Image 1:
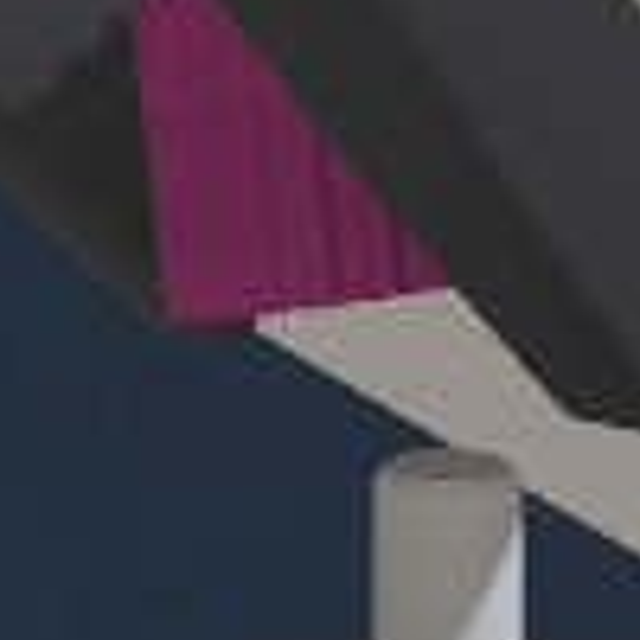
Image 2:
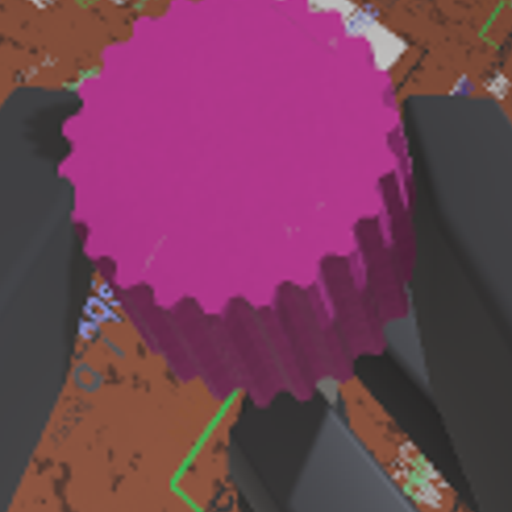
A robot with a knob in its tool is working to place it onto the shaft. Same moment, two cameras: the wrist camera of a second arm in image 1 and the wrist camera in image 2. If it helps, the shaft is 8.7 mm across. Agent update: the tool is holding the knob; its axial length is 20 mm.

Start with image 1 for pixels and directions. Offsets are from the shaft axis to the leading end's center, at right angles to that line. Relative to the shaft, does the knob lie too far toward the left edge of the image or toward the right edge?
It lies too far toward the left edge.

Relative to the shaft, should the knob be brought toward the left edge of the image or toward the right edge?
It should be brought toward the right edge.

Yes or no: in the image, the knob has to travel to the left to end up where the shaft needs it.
No

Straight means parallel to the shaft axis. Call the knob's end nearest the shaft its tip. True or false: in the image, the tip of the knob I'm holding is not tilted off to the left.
True

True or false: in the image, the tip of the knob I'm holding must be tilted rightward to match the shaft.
False

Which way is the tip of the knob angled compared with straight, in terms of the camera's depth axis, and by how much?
Toward the camera, 7°

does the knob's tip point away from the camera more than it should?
no

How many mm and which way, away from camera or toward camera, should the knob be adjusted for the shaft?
1.4 mm toward the camera.

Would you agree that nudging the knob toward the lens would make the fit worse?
No
